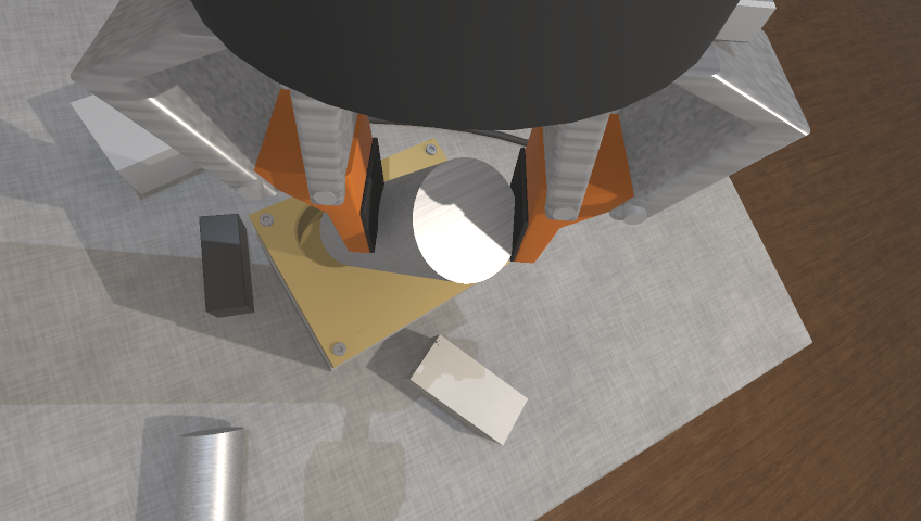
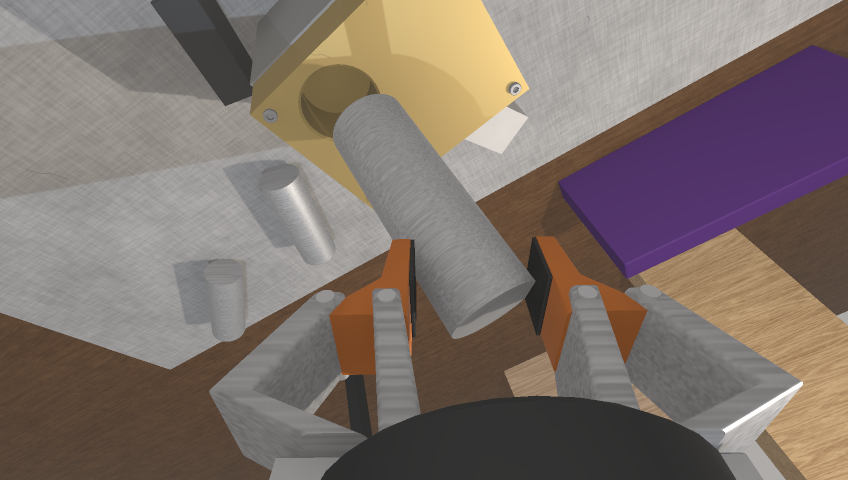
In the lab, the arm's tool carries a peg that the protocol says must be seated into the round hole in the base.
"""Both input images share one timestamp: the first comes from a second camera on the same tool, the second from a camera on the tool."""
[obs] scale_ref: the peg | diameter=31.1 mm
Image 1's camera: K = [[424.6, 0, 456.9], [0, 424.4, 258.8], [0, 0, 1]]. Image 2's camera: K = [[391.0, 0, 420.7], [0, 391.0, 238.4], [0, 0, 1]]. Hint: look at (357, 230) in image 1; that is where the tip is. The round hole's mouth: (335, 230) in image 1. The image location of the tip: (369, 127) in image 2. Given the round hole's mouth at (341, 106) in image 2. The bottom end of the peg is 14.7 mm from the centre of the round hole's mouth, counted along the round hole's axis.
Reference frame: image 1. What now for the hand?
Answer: Tilt the peg's rear end 16° left and 14° to the far side, pivoting on its tip. Move the peg 9 mm left and 3 mm to the far side. Then guide it straight in.
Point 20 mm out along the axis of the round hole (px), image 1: (336, 215)
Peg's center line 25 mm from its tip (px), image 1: (378, 228)
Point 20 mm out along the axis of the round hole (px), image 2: (346, 130)
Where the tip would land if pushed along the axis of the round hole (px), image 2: (363, 110)
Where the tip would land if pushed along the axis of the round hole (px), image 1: (354, 240)
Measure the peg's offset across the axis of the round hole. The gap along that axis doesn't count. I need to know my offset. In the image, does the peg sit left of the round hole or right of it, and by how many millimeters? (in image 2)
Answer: Right of it, 9 mm
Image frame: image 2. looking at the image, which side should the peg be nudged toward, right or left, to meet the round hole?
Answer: left
